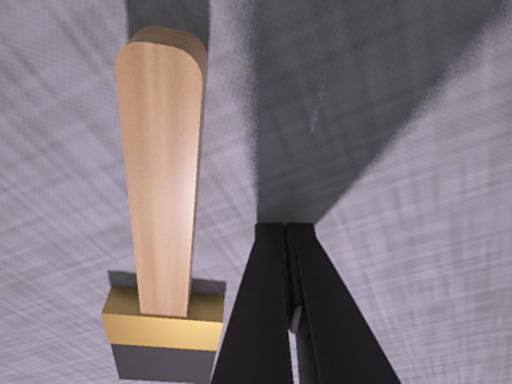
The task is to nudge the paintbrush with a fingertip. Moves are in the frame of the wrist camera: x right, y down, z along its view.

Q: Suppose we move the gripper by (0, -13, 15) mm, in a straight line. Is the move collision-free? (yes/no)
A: no
